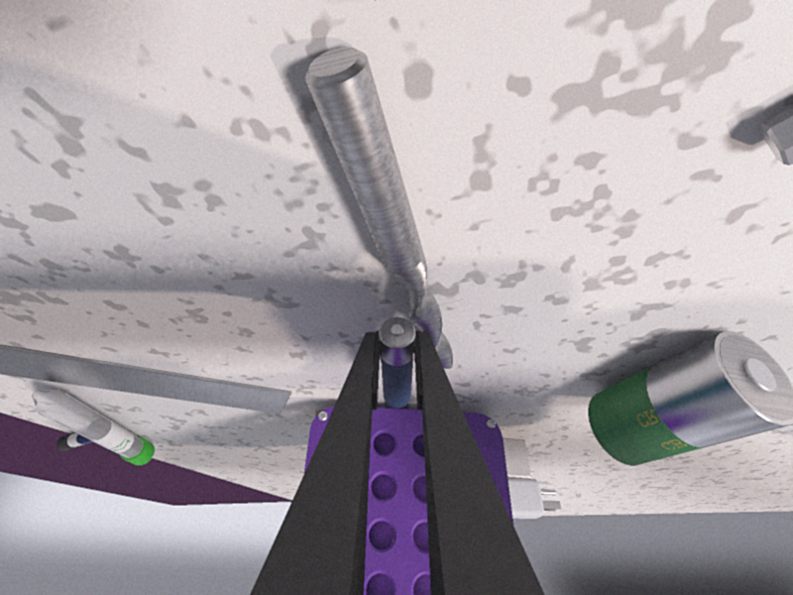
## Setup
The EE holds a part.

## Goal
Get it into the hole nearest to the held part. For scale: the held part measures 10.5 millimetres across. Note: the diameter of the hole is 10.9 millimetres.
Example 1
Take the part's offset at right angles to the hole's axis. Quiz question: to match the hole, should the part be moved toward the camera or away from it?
Toward it
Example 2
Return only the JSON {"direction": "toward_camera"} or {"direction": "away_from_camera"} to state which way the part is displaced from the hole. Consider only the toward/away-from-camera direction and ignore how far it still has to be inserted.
{"direction": "away_from_camera"}
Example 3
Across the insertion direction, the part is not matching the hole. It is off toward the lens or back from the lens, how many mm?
Back from the lens, 3.4 mm.
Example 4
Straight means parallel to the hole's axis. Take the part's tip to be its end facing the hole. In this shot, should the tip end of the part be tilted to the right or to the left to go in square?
It should be tilted to the left.
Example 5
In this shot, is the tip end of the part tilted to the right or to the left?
It's tilted to the right.
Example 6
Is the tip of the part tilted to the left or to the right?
The tip is tilted to the right.
